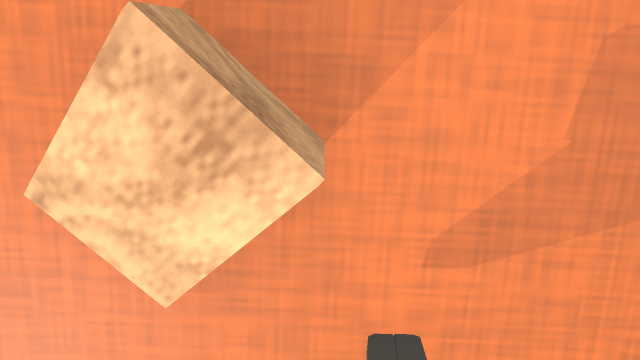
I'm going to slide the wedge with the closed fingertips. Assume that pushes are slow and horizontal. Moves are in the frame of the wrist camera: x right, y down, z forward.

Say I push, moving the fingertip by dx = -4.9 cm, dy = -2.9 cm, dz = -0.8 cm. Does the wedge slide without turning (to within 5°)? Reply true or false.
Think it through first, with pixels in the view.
The push goes from (392, 340) to (181, 222).
In the view, it goes mostly left.
The center of mass is at (184, 152). Projected to the push's height, it's at (180, 156).
The push's line passes below the center of mass.
Pushing left, below the center of mass, turns it clockwise.
Answer: false
